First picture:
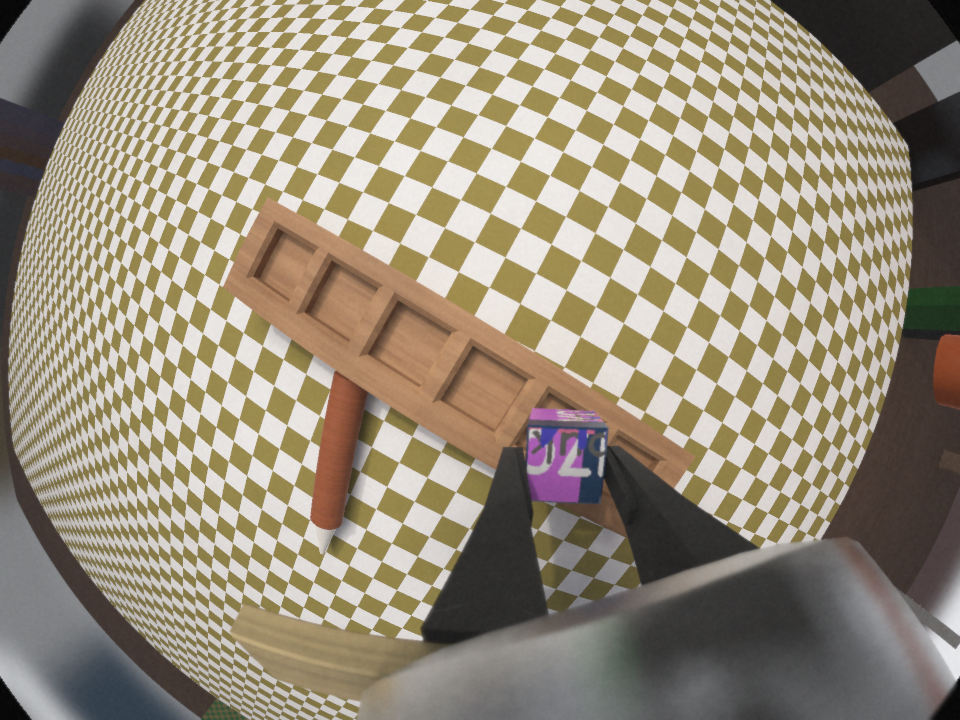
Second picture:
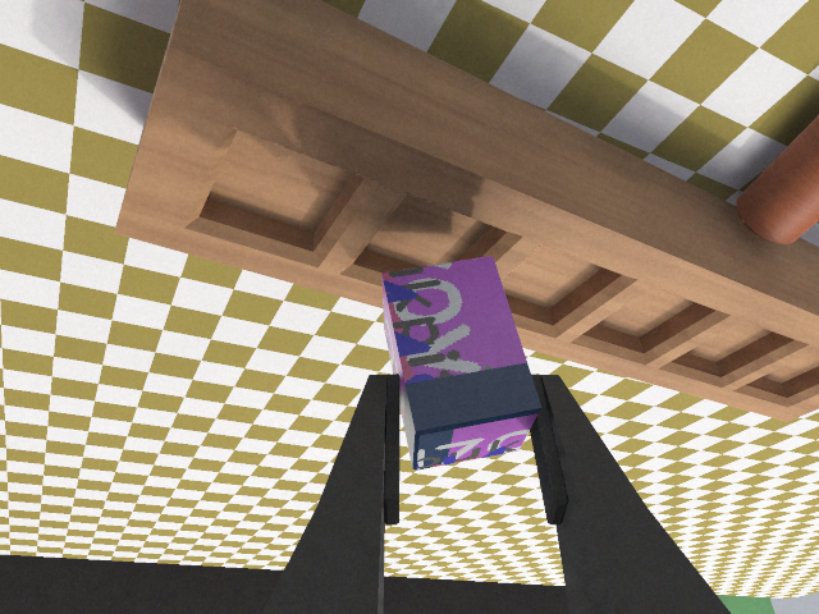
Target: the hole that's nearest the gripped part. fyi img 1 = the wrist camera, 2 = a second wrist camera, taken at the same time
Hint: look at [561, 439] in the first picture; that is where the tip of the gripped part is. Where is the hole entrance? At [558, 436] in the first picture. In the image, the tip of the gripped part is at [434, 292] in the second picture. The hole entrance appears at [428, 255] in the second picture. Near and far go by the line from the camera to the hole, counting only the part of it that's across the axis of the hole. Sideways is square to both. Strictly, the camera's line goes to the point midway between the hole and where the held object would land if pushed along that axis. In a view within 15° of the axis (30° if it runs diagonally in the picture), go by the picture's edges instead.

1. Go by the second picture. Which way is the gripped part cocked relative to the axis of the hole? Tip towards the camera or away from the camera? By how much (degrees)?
Towards, 5 degrees
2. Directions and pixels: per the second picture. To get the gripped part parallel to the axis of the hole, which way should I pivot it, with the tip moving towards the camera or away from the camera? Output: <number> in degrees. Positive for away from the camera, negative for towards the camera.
5
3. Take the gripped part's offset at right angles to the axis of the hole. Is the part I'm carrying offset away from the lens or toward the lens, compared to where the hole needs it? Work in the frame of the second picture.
It's offset away from the lens.
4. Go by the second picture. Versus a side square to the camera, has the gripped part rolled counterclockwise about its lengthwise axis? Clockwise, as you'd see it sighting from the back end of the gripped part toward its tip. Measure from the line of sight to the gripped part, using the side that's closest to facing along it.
No
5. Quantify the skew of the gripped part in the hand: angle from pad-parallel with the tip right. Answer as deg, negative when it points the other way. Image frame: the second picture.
-11
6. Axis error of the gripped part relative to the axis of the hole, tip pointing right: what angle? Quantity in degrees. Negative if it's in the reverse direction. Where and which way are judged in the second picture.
-8
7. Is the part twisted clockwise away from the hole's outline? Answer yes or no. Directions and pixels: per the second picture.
No
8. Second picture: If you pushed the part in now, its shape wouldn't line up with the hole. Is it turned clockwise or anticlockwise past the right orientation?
It's turned anticlockwise past it.
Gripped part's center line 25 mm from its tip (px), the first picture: [564, 463]
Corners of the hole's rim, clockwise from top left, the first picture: [549, 393], [601, 424], [566, 475], [515, 446]
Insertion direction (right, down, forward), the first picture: [0.04, -0.08, 1.00]
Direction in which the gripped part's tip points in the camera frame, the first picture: [0.19, -0.01, 0.98]
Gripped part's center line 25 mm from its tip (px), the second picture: [469, 426]
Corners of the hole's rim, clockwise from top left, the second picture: [408, 202], [509, 239], [445, 299], [352, 271]
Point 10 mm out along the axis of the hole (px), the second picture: [432, 301]
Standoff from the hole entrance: 7.2 mm
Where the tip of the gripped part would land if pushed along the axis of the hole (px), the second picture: [431, 259]
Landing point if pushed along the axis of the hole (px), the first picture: [557, 432]
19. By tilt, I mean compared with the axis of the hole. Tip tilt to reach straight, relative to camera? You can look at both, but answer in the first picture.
8° toward the camera.
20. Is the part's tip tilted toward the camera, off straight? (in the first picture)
No.
